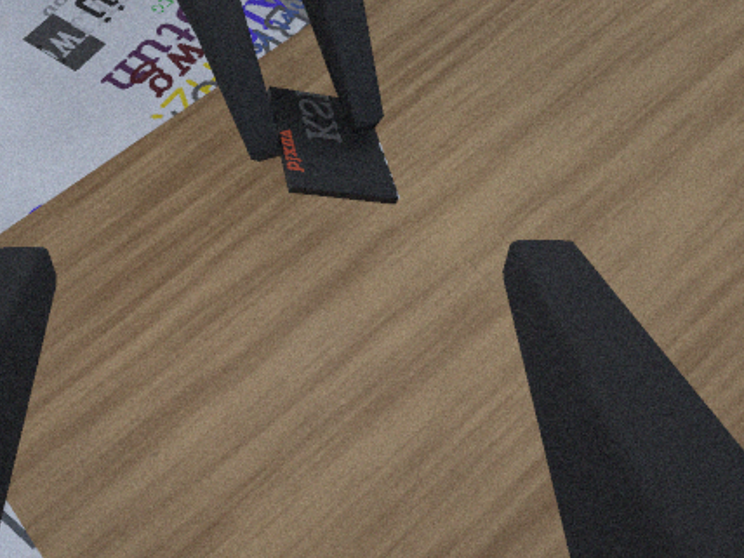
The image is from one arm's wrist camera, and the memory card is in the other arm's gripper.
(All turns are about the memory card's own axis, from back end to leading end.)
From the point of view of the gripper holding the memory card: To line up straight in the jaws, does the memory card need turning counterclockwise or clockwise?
Clockwise

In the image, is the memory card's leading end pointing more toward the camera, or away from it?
Toward

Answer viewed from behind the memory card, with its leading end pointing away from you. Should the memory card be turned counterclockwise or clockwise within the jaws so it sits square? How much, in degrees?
23 degrees clockwise
